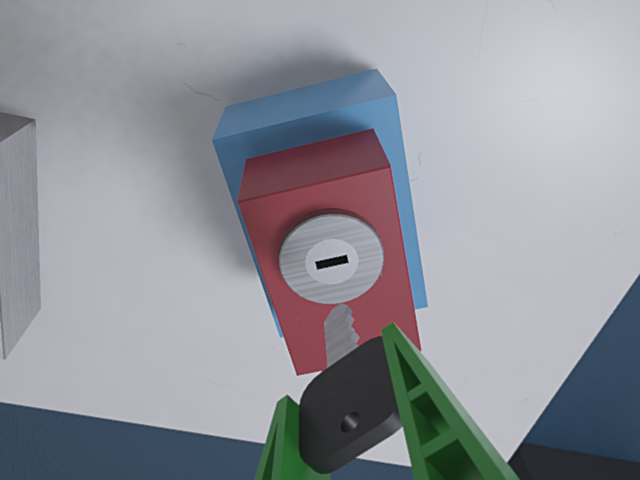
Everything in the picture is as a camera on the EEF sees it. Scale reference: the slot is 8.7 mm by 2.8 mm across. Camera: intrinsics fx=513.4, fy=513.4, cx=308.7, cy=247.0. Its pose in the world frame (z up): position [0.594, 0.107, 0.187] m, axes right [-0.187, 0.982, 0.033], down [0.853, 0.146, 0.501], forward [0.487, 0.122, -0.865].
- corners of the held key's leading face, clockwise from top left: [332, 308], [340, 303], [345, 308], [337, 314]

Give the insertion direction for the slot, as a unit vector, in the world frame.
[0.00, 0.00, -1.00]

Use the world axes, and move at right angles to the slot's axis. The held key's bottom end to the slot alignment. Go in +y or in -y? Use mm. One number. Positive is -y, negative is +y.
+1.1
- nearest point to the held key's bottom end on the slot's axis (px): [336, 299]
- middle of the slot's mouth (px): [331, 262]
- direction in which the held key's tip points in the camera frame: [-0.02, -0.40, 0.92]

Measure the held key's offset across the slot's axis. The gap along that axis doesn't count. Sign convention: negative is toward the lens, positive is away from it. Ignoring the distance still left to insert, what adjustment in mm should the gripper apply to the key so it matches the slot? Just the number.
-2.8

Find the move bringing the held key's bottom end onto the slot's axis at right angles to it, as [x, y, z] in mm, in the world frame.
[-2.6, -1.1, 0.0]

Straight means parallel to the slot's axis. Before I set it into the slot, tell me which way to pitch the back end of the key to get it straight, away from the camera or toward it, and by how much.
Away from the camera by 6°

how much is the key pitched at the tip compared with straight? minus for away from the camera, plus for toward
-6°
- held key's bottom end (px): [339, 308]
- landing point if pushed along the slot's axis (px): [333, 270]

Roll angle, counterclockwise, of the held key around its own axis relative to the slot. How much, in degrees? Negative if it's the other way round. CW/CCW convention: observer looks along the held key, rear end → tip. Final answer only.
+26

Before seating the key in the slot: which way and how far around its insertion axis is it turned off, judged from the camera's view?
counterclockwise 26°
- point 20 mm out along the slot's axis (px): [338, 308]
